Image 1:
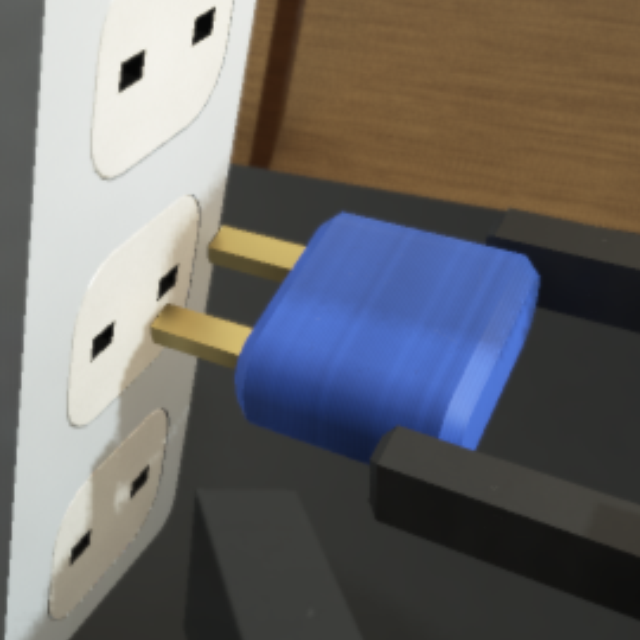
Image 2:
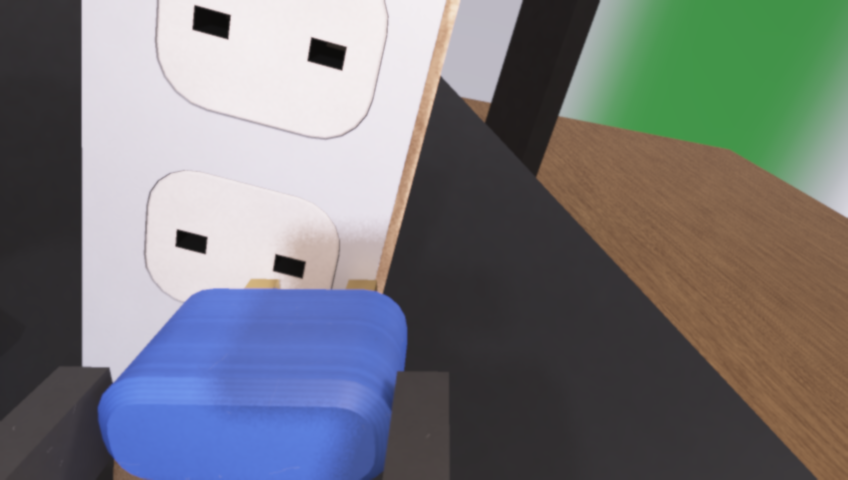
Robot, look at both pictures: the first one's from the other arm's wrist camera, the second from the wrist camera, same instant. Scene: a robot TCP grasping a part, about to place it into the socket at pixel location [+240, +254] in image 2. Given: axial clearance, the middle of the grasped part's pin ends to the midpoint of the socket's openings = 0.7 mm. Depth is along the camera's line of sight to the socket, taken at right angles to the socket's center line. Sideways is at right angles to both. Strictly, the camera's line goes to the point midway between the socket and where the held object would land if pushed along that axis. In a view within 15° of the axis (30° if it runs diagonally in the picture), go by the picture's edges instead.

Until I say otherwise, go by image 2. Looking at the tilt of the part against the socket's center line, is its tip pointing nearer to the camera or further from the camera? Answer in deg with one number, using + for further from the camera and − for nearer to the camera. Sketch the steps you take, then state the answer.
Tip at (314, 286)
50 mm back along its center line: (248, 429)
If it were straight, that would be at (242, 453)
The difference has a component of 23.3 px nearer to the camera
At about 4.88 px/mm, that's 23.3 / 4.88 = 4.8 mm
Its tail end leans asin(4.8 / 50) = 6° that way, so its tip points further from the camera
So: 6

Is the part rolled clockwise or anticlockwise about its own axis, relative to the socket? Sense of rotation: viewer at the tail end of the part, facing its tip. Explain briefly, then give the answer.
Across its tip, its midline runs from (252, 285) to (377, 287)
Matched to the socket, that would run from (252, 271) to (376, 301)
So it's rolled about 15° anticlockwise
So: Anticlockwise

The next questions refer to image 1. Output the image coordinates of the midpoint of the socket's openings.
(136, 310)

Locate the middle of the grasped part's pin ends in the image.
(186, 281)

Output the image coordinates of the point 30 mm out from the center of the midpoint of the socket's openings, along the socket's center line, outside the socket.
(305, 380)

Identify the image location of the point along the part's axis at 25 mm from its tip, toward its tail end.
(321, 320)

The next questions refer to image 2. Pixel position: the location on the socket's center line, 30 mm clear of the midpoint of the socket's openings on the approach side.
(185, 331)

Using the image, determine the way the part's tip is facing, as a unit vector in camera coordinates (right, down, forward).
[0.03, -0.36, 0.93]

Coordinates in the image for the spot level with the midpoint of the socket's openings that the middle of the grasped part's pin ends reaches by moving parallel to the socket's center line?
(315, 284)

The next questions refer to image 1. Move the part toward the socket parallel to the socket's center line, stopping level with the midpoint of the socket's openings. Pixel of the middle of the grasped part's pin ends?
(183, 280)

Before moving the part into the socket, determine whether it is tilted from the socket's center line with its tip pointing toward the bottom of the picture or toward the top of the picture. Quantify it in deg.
5° down

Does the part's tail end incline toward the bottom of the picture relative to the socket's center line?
No
